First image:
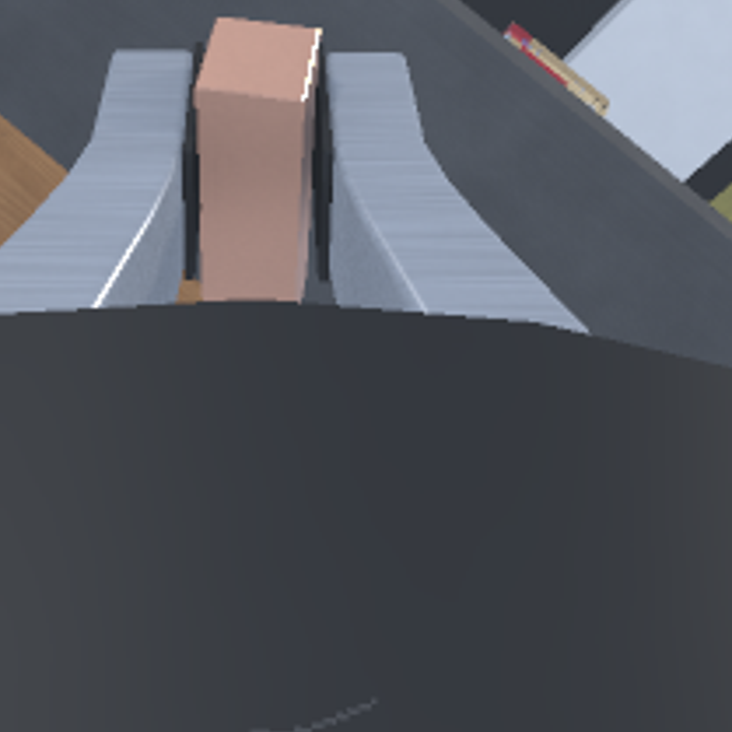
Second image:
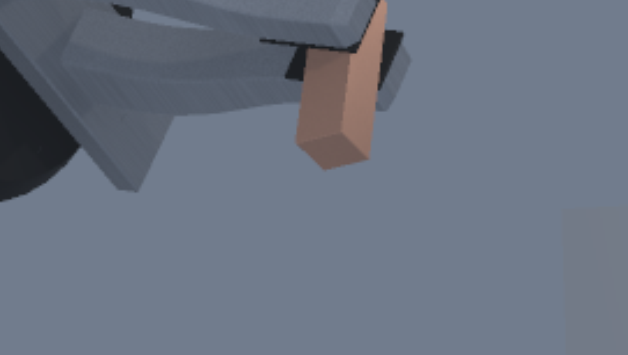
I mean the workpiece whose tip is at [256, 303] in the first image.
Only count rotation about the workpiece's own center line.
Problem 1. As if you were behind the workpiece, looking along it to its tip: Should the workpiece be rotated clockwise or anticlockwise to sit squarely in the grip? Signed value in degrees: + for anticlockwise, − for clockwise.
10
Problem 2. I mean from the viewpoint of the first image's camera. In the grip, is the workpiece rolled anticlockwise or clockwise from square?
Clockwise
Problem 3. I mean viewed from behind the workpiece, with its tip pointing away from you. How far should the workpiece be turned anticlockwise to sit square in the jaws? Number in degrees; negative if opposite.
10
